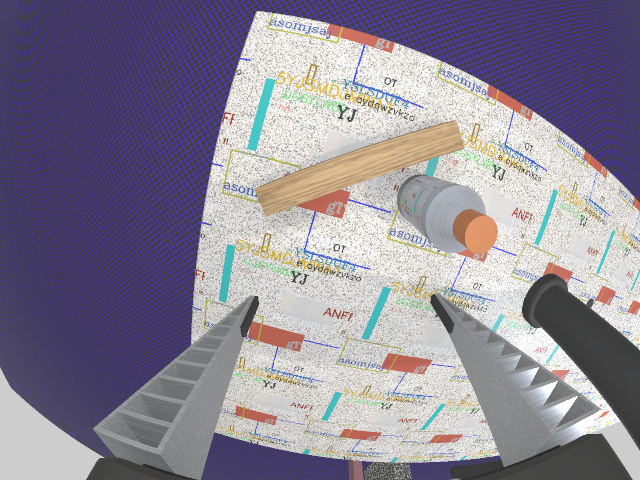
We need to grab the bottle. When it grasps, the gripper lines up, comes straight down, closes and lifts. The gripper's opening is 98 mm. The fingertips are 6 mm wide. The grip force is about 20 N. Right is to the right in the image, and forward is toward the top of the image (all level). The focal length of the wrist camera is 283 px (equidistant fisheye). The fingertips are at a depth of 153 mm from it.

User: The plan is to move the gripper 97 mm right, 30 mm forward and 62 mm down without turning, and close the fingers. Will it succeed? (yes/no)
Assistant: yes

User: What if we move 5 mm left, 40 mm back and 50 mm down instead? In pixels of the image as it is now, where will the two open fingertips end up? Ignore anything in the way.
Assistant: [271, 312] and [396, 312]

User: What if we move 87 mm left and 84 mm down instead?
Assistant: [188, 248] and [294, 248]

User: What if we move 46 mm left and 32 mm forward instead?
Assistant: [178, 246] and [355, 245]

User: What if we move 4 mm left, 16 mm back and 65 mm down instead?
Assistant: [273, 277] and [396, 276]
